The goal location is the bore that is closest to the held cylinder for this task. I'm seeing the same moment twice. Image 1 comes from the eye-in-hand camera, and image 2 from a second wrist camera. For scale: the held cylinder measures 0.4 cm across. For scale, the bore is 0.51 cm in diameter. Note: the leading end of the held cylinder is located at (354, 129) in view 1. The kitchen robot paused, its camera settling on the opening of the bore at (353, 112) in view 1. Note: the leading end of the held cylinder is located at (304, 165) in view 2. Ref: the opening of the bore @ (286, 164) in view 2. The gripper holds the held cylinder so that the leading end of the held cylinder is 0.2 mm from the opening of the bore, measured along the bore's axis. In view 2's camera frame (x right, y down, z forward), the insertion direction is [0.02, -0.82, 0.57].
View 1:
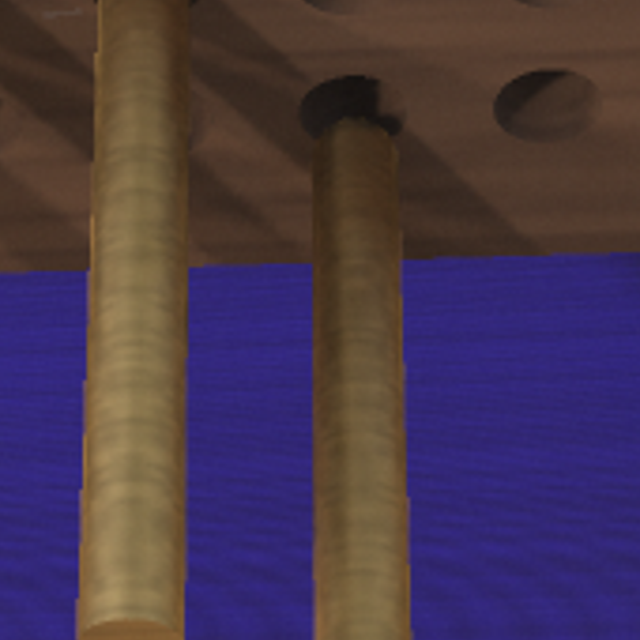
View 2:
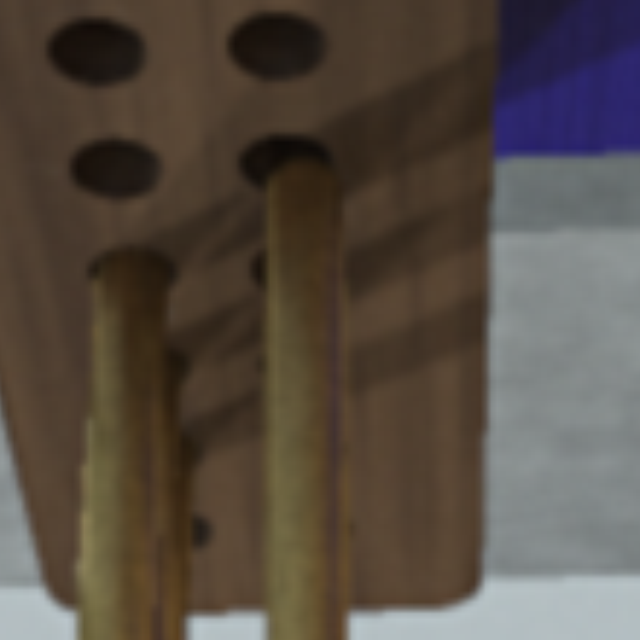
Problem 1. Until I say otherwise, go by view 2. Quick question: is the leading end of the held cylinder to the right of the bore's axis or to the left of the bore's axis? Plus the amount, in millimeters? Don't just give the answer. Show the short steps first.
Leading end at (304, 165), bore at (286, 164)
Gap along the axis ≈ 0.2 mm
Pushed straight in, it lands at (304, 163)
Its miss has a component of 18.5 px to the right
Scale that way ≈ 18.81 px/mm
Offset = 18.5 / 18.81 = 1.0 mm
Answer: right, 1.0 mm
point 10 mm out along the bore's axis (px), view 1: (359, 280)
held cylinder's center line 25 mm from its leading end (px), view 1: (361, 579)
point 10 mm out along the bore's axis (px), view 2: (285, 314)
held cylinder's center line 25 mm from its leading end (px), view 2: (306, 572)
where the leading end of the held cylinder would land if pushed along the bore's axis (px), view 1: (354, 126)
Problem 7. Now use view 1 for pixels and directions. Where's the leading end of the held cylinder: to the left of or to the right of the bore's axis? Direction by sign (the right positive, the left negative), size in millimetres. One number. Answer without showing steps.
0.0
